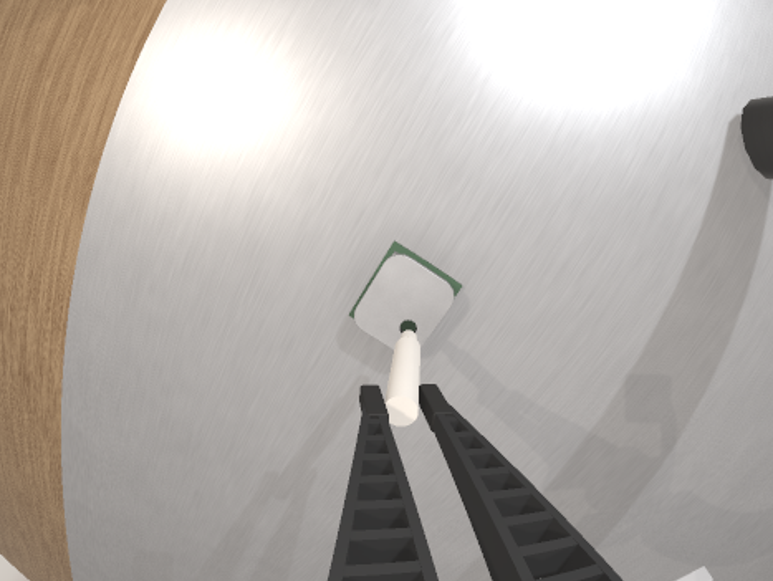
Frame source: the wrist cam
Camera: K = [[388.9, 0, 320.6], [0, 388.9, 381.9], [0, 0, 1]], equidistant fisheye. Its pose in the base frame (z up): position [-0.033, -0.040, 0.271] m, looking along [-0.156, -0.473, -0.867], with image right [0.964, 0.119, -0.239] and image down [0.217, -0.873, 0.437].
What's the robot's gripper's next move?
Shift the held fitting 0.9 mm left and 1.4 mm away from the camera. Then slide it straight in.
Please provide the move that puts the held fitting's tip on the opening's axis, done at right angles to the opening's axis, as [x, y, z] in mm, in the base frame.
[-0.7, -1.5, 0.0]
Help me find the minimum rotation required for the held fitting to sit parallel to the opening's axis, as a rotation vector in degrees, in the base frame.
[-1, 0, 0]
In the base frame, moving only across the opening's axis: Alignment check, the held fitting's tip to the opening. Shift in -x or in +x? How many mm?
0.7 mm -x
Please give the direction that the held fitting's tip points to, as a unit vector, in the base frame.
[0.00, 0.02, -1.00]
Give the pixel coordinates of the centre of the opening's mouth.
(408, 328)
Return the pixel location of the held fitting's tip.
(408, 337)
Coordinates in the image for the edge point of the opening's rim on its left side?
(399, 327)
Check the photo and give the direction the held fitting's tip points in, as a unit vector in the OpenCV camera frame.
[0.24, -0.46, 0.86]
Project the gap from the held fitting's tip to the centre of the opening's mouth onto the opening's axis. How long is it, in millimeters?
Hard to tell at this size: about 0 to 26 mm. A closer look would help.
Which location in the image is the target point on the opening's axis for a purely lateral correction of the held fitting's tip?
(407, 339)
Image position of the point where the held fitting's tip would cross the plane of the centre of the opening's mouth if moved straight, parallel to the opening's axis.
(409, 326)
